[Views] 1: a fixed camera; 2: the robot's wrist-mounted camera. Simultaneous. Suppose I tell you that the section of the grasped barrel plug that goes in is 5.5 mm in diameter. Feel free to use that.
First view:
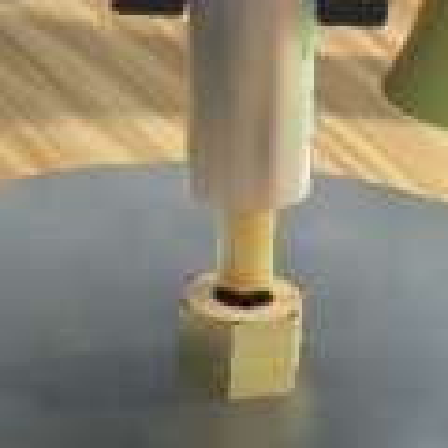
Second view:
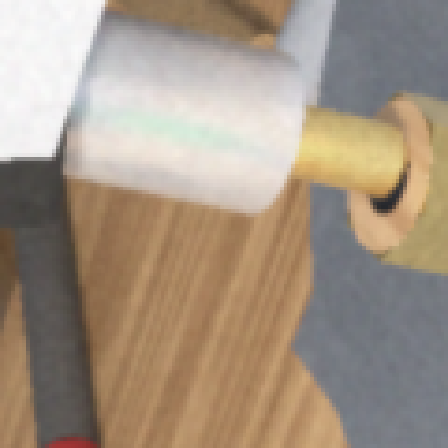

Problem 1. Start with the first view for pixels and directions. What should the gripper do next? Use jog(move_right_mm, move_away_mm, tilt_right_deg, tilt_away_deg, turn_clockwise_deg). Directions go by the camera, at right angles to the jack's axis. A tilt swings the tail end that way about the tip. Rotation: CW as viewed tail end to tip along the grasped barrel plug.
jog(-0.1, -1.5, 2, 1, 0)
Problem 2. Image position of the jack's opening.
[242, 296]
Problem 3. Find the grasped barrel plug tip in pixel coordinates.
[243, 288]
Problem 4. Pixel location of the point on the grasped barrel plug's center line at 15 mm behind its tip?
[247, 148]
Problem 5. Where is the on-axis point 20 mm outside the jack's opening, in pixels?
[255, 107]
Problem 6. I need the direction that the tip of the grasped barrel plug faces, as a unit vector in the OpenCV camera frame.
[-0.03, 0.88, 0.47]
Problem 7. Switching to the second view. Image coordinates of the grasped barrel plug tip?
[395, 163]
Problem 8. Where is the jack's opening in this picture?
[388, 175]
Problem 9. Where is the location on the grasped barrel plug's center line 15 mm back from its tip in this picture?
[216, 121]
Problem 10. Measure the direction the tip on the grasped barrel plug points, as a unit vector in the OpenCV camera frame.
[0.95, 0.16, 0.28]
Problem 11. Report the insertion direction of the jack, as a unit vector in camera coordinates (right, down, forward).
[0.94, 0.14, 0.30]
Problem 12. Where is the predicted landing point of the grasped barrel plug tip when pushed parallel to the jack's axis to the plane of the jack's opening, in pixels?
[398, 163]
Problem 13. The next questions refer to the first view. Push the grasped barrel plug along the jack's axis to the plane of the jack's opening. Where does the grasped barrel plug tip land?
[243, 290]
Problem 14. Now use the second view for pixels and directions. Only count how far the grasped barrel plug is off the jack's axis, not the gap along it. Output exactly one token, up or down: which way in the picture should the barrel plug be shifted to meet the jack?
down
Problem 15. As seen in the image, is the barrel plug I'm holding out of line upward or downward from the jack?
upward
